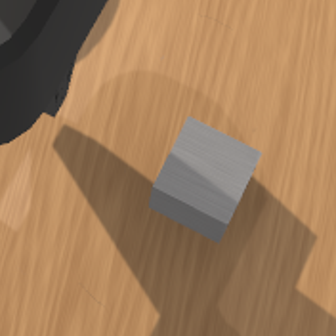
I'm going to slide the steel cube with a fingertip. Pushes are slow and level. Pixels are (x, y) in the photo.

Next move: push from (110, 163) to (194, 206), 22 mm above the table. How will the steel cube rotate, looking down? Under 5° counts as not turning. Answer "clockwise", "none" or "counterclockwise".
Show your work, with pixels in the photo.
In the photo, it goes mostly right.
The center of mass is at (204, 180). Projected to the push's height, it's at (206, 173).
The push's line passes below the center of mass.
Pushing right, below the center of mass, turns it counterclockwise.
Answer: counterclockwise
